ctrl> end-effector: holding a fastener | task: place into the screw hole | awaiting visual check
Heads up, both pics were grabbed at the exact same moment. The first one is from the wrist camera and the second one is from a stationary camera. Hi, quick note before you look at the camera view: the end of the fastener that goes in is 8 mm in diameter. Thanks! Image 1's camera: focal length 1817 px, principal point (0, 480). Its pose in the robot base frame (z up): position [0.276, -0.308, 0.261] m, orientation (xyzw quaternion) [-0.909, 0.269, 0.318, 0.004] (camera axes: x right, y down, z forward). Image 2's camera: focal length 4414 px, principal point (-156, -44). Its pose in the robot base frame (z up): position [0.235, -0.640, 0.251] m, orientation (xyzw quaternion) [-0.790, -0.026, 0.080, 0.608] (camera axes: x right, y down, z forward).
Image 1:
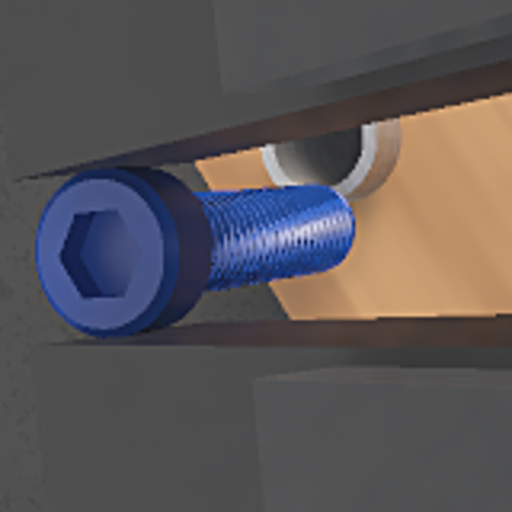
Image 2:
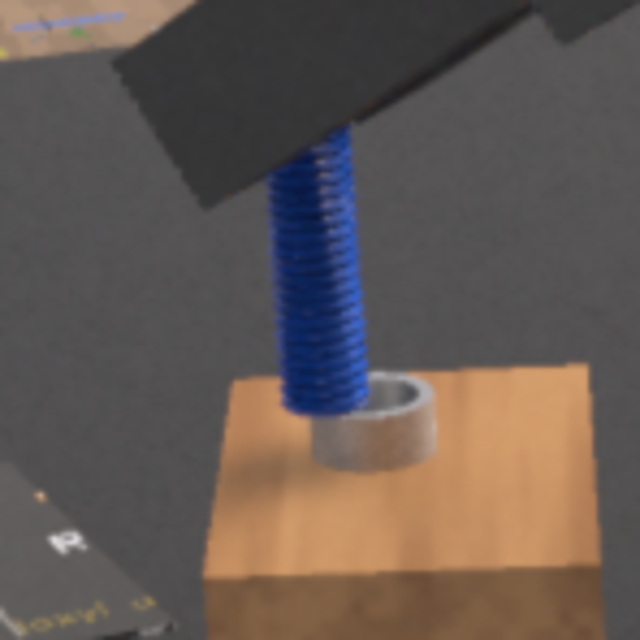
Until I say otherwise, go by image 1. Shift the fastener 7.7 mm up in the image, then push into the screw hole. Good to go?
Yes. It's already straight, so go ahead.
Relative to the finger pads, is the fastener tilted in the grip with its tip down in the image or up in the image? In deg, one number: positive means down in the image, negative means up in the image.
0
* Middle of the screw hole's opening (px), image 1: (317, 139)
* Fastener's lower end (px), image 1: (316, 228)
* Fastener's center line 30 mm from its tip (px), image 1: (138, 249)
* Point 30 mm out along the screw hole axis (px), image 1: (141, 145)
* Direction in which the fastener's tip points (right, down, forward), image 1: [0.58, -0.16, 0.80]
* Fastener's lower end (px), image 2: (325, 403)
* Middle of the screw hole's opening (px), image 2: (370, 394)
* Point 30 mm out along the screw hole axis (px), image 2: (348, 72)
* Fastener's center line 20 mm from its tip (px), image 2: (309, 186)
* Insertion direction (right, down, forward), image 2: [0.09, 0.96, 0.25]
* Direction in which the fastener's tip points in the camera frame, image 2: [0.09, 0.96, 0.25]
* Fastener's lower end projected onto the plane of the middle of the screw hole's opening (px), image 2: (326, 423)
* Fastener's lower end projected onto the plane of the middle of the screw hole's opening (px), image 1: (325, 227)
